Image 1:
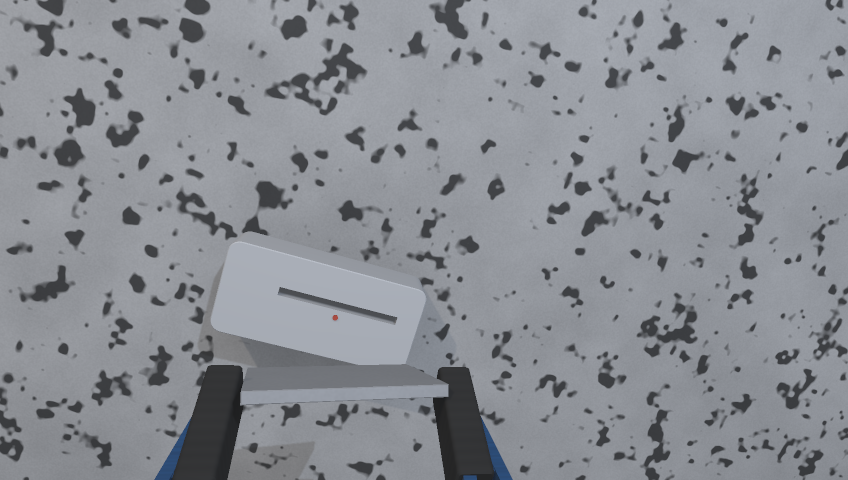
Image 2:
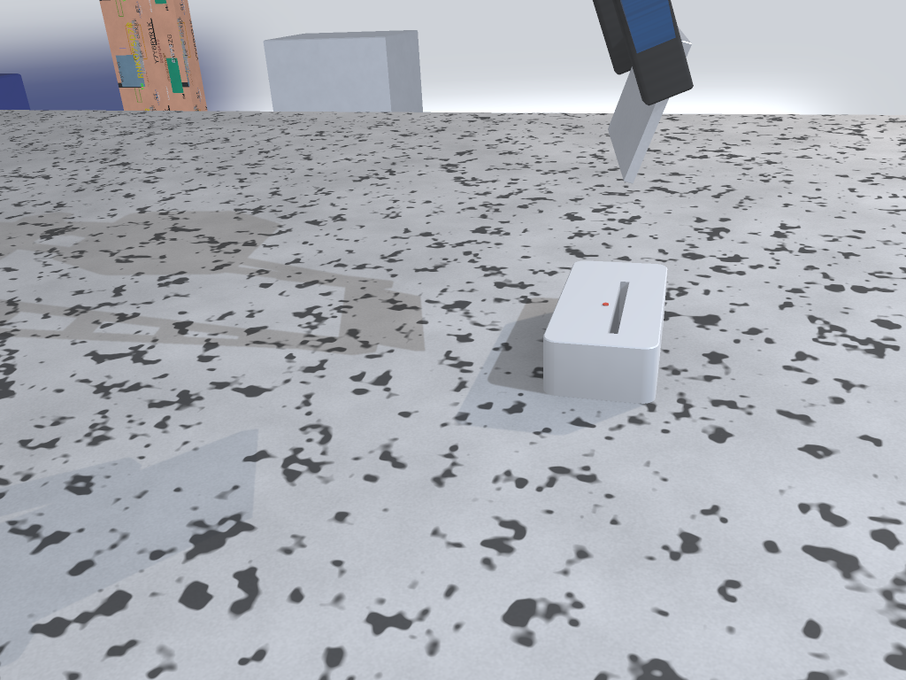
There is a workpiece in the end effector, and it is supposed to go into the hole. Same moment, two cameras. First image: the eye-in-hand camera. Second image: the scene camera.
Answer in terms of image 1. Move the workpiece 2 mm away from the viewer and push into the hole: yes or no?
No. That move goes the wrong way. Swing the workpiece's back end 7° to the left and 19° away from the viewer, pivoting on its leading end. Twist it 13° clockwise, as seen from its back end. Shift the workpiece 2 mm toward the viewer. Then push it straight in.
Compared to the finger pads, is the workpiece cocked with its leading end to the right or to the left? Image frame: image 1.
Left
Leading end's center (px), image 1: (329, 370)
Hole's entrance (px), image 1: (338, 306)
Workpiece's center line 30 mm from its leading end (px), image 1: (344, 388)
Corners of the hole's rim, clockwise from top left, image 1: (279, 286), (397, 317), (395, 325), (277, 294)
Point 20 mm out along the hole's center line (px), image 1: (336, 326)
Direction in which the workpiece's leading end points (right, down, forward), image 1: [-0.27, 0.10, 0.96]
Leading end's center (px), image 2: (619, 154)
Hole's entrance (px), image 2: (619, 305)
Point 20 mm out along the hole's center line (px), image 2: (621, 246)
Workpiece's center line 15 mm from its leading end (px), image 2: (638, 106)
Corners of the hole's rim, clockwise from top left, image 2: (620, 281), (629, 282), (617, 333), (607, 333)
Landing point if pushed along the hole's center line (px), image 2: (613, 305)
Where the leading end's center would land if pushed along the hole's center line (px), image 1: (337, 311)
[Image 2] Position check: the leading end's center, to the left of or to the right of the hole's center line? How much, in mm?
Left, 2 mm
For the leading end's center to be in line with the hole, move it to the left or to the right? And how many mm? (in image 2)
Right, 2 mm
